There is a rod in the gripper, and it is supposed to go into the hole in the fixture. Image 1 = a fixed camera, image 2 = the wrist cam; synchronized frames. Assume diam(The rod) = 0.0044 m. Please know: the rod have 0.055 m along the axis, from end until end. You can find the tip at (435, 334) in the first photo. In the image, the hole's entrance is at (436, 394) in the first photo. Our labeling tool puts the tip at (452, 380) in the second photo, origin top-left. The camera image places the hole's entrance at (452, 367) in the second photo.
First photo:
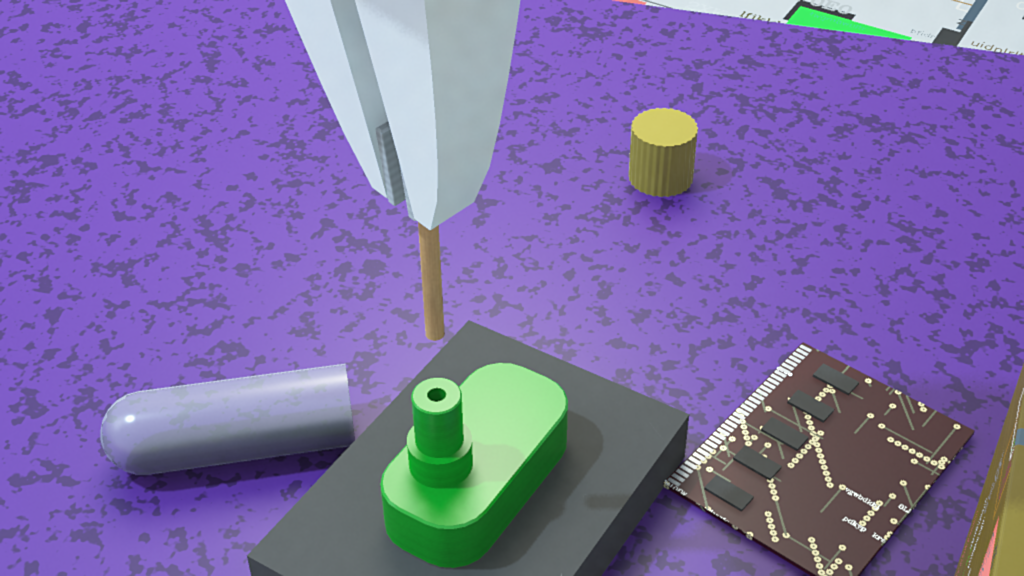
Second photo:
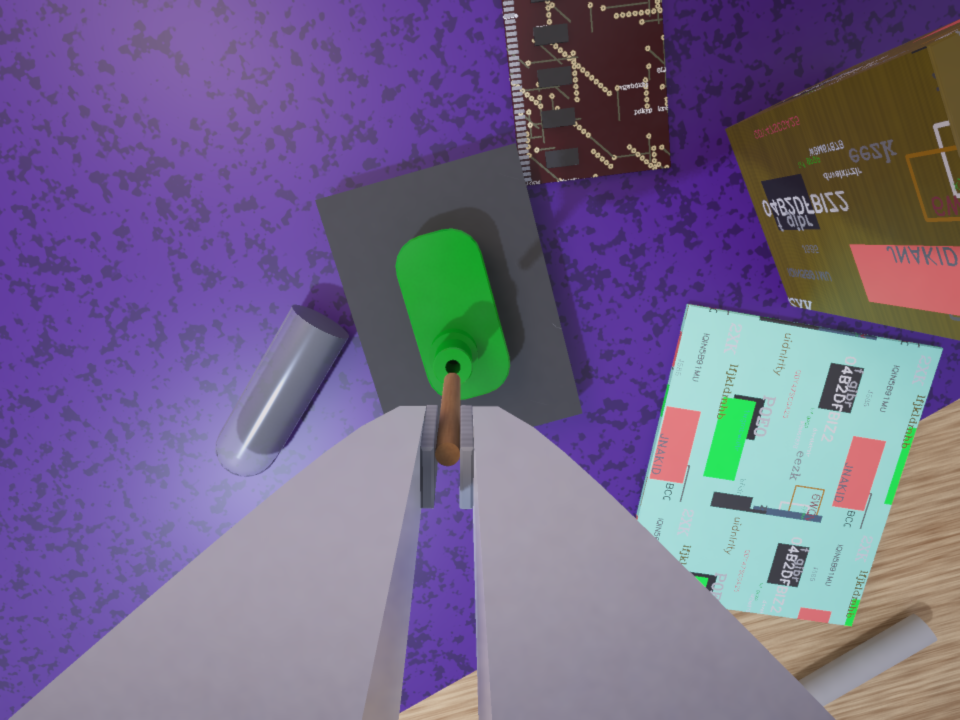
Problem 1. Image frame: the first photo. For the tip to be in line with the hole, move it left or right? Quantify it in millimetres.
left, 0.5 mm
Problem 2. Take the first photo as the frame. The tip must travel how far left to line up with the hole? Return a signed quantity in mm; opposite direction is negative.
0.5
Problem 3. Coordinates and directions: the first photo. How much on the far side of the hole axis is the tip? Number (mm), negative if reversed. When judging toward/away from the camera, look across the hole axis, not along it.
0.3
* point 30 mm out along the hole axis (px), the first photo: (430, 301)
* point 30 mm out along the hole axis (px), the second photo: (451, 392)
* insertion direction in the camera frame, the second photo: [-0.03, -0.20, 0.98]
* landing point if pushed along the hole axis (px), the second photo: (453, 365)
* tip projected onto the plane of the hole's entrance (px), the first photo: (438, 393)
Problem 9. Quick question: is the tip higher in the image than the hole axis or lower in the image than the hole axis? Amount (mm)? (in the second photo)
higher, 0.6 mm
